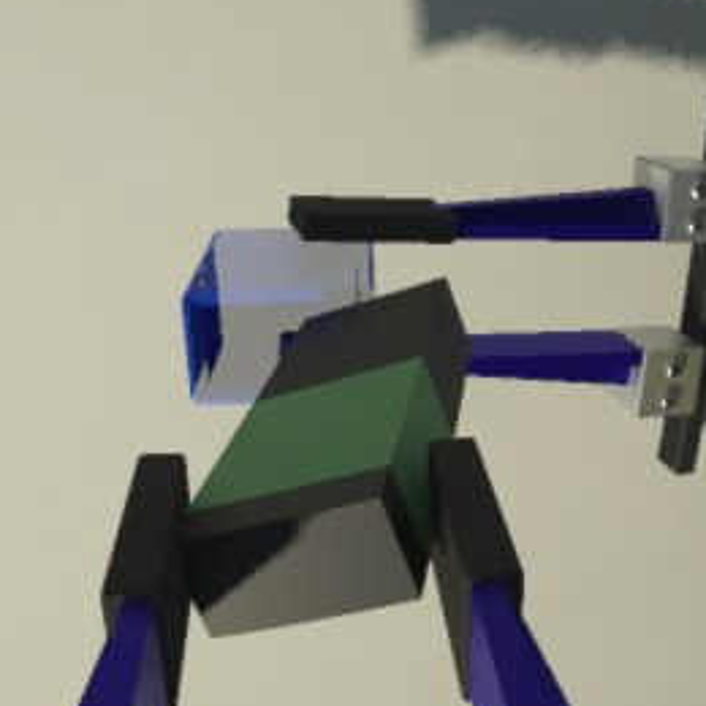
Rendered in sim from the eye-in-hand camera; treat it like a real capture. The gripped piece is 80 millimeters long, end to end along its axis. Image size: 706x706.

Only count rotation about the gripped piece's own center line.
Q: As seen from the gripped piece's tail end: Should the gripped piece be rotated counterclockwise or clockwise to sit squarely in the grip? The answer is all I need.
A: clockwise
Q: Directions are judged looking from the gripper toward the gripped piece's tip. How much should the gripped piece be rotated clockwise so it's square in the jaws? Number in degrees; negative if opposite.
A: 18
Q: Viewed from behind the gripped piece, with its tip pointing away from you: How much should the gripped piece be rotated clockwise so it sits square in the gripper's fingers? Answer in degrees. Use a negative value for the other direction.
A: 18
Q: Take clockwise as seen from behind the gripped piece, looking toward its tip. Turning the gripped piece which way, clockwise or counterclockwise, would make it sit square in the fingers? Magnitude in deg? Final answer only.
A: clockwise, 18°
